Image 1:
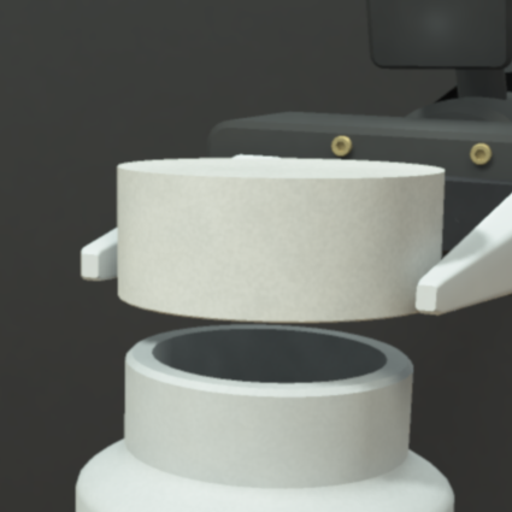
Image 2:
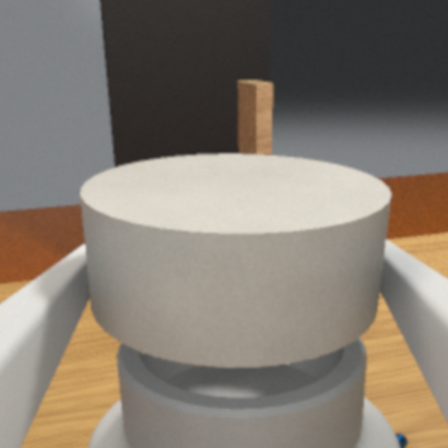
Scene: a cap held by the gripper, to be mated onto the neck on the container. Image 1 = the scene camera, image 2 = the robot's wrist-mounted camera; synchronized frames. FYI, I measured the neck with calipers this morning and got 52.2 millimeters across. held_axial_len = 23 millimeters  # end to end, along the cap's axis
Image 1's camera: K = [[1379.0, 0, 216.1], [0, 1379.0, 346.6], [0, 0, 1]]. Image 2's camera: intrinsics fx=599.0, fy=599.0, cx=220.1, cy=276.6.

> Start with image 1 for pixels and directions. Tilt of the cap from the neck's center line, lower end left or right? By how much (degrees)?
right, 1°
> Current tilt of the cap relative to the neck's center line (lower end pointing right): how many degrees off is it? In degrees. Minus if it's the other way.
+1
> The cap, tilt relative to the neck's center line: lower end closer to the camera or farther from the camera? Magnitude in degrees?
closer, 2°
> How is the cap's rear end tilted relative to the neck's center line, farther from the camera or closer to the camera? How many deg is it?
farther, 2°
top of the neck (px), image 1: (269, 353)
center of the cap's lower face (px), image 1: (278, 295)
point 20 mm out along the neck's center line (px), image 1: (273, 245)
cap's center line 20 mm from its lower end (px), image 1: (280, 184)
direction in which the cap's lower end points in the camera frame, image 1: [-0.01, 0.98, 0.19]
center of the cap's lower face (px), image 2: (233, 294)
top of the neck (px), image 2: (240, 342)
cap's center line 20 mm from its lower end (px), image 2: (234, 199)
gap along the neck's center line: 10.9 mm
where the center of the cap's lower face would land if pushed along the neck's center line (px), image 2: (234, 342)
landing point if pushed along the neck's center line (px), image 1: (275, 354)
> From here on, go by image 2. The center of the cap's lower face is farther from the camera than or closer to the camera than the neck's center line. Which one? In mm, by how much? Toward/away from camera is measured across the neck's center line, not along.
farther, 0.1 mm
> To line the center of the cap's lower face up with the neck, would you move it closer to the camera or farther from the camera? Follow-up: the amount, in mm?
closer, 0.1 mm
